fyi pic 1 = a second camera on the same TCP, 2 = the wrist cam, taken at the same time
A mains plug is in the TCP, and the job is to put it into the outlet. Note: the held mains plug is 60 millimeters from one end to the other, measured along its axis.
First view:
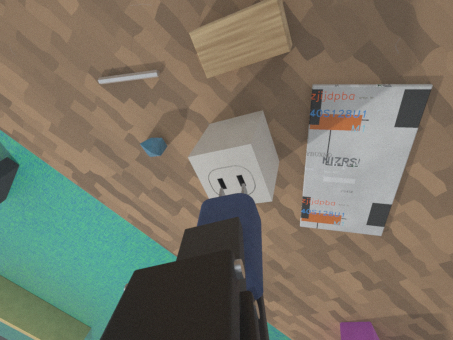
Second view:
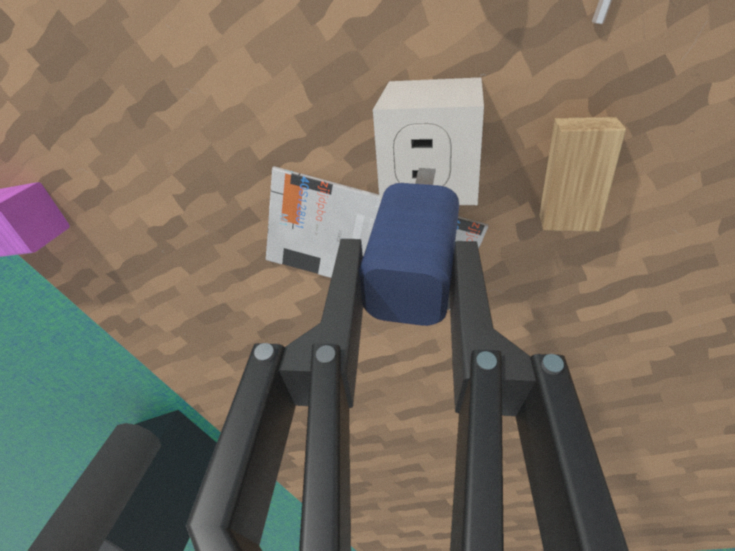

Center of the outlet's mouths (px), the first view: (231, 182)
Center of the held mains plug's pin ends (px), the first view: (233, 189)
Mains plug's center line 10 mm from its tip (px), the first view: (232, 201)
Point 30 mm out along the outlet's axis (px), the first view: (218, 217)
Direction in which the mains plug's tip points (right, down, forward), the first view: [0.07, -0.58, 0.81]
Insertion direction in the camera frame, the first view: [0.24, -0.58, 0.78]
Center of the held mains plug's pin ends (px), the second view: (426, 183)
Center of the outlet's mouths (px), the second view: (422, 159)
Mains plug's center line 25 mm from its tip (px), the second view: (418, 224)
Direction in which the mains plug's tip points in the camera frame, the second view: [0.20, -0.71, 0.67]
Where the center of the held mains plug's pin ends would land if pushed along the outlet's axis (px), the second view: (428, 171)
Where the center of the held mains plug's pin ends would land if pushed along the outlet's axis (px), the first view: (238, 177)
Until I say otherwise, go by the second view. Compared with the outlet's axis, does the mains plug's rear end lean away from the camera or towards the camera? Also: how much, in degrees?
10° away
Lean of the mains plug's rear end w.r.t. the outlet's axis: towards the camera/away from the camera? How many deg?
10° away
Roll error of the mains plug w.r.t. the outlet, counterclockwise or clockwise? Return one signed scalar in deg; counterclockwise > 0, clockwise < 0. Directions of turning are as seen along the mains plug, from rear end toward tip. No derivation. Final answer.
-3
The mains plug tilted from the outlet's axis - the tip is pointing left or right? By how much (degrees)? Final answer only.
1° right
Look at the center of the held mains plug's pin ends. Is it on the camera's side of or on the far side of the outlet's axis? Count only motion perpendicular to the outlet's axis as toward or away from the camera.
Far side
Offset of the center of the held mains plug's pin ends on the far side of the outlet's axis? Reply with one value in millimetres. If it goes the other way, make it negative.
5
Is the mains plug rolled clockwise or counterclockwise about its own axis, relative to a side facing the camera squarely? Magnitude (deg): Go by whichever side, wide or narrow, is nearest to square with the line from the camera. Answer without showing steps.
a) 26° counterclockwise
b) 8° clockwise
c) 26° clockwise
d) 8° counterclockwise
d
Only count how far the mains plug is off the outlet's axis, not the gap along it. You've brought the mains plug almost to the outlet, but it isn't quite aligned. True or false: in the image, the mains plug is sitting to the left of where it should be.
False
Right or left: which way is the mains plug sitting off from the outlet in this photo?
right
